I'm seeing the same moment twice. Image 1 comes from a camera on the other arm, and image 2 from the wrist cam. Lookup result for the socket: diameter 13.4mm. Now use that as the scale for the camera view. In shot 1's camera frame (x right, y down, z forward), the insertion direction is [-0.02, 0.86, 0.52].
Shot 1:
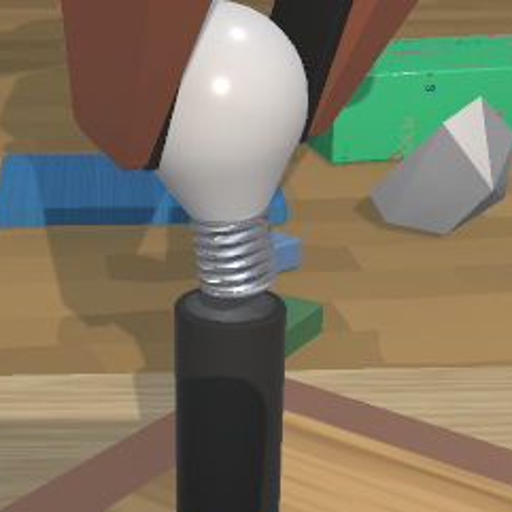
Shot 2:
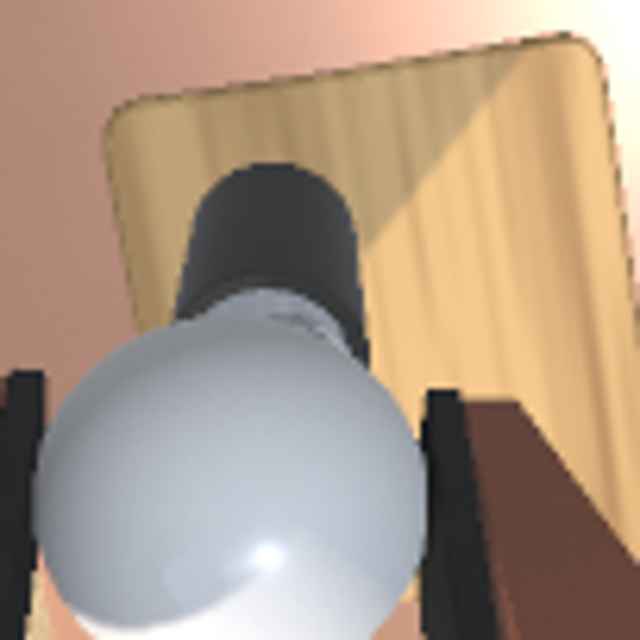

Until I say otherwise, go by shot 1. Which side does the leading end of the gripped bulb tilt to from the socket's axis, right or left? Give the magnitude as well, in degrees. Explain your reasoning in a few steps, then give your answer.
Leading end at (238, 282)
30 mm back along its center line: (212, 77)
If it were straight, that would be at (241, 73)
The difference has a component of 29.5 px left
At about 7.38 px/mm, that's 29.5 / 7.38 = 4.0 mm
Its rear end leans asin(4.0 / 30) = 8° that way, so its leading end points right
=> right, 8°

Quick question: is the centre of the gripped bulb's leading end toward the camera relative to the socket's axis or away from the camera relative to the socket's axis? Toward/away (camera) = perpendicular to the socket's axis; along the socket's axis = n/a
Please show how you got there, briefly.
Shot 1: leading end at (238, 282), socket at (230, 304)
Shot 2: leading end at (286, 378), socket at (267, 364)
Let g be the gap along the axis, d the offset away from shot 1's camera, and s the offset to the right in shot 1
s ≈ 1.1 mm
In shot 1 it looks 3.1 mm out along the axis: 0.93 g + 0.38 d = 3.1
In shot 2 it looks 1.0 mm out along the axis: 0.37 g - 0.69 d + 0.63 s = 1.0
Solving: g = 2.9 mm, d = 1.1 mm
=> away

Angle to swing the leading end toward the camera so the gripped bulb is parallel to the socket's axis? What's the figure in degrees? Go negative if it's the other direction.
3

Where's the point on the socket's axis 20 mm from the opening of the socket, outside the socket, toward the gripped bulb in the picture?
(232, 170)

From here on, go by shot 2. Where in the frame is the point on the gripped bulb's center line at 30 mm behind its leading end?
(222, 519)

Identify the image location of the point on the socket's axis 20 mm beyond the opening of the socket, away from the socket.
(262, 464)

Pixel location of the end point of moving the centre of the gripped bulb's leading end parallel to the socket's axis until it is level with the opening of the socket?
(286, 365)

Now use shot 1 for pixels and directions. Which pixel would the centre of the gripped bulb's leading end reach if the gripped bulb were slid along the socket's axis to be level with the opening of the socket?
(238, 301)
